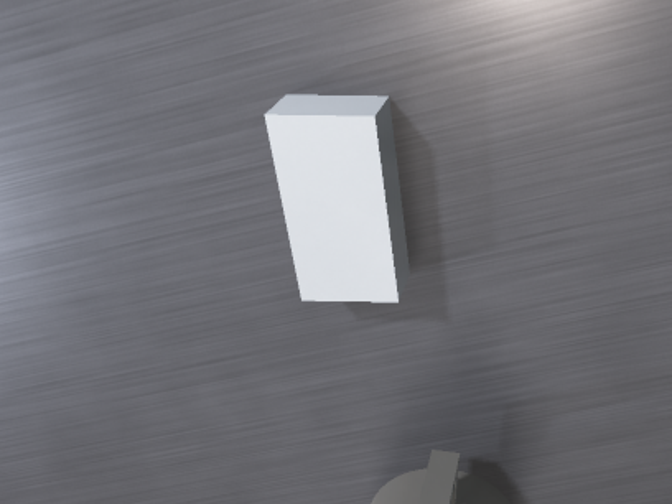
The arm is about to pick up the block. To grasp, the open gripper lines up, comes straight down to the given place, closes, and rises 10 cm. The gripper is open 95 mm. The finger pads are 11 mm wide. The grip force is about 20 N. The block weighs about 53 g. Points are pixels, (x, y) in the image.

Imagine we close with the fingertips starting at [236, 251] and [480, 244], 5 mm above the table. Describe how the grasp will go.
It's held firmly, and lifts cleanly.
